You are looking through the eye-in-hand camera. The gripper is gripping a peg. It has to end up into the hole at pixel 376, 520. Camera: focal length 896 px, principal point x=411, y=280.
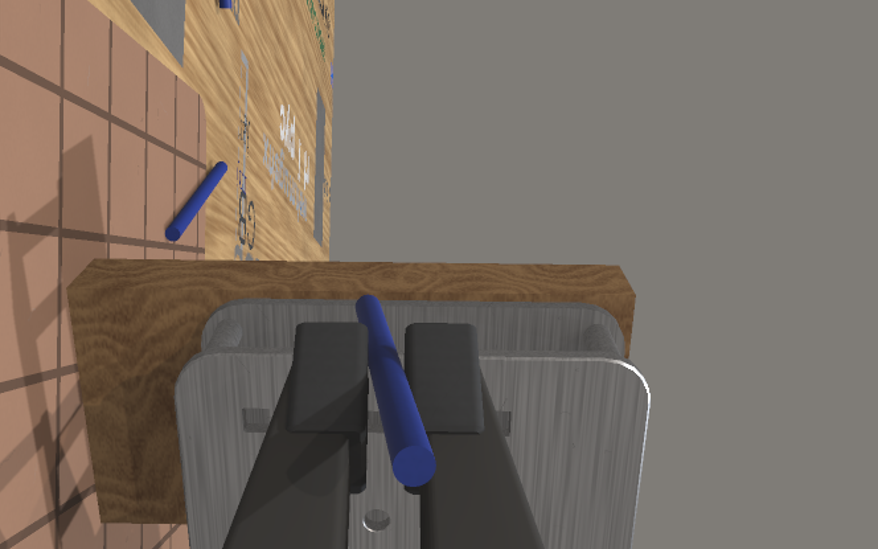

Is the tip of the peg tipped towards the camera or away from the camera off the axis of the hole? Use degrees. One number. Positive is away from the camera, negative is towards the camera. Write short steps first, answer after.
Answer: Tip at x=367, y=306
50 mm back along its center line: x=400, y=420
If it were straight, that would be at x=342, y=496
The difference has a component of 74.4 px towards the camera
At about 8.05 px/mm, that's 74.4 / 8.05 = 9.2 mm
Its back end leans asin(9.2 / 50) = 11° that way, so its tip points away from the camera
Answer: 11
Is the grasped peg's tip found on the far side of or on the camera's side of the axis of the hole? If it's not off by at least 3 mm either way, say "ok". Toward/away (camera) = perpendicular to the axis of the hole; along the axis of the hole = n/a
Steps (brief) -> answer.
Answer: Tip at x=367, y=306, hole at x=376, y=520
Gap along the axis ≈ 0.6 mm
Pushed straight in, it lands at x=368, y=305
Its miss has a component of 213.2 px towards the camera
Scale that way ≈ 5.17 px/mm
Offset = 213.2 / 5.17 = 41.2 mm
Answer: Camera's side
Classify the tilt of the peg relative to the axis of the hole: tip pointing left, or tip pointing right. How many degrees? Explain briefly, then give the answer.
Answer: Tip at x=367, y=306
50 mm back along its center line: x=400, y=420
If it were straight, that would be at x=342, y=496
The difference has a component of 51.3 px right
At about 9.47 px/mm, that's 51.3 / 9.47 = 5.4 mm
Its back end leans asin(5.4 / 50) = 6° that way, so its tip points left
Answer: Left, 6°
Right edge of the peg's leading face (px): x=380, y=307
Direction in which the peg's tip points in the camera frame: [-0.12, -0.21, 0.97]
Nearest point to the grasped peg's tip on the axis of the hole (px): x=376, y=523
